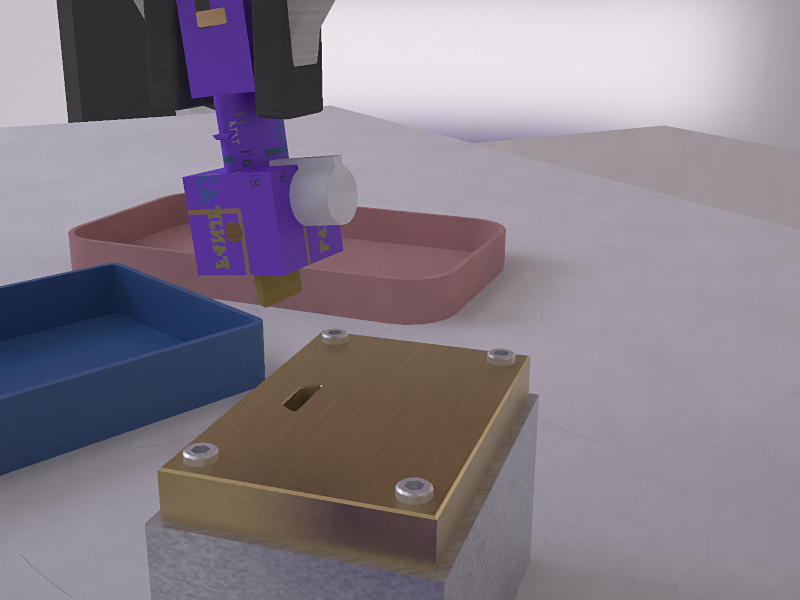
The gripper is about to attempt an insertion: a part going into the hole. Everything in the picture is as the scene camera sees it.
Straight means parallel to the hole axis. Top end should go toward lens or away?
toward
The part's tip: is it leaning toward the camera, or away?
toward
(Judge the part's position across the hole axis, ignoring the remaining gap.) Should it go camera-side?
Yes.
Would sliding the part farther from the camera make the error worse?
Yes
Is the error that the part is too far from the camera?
Yes
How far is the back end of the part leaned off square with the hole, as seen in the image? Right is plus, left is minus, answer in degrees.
-6°
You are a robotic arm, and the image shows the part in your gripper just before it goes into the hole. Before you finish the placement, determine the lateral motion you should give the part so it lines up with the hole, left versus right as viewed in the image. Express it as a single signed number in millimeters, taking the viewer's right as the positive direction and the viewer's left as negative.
+4 mm
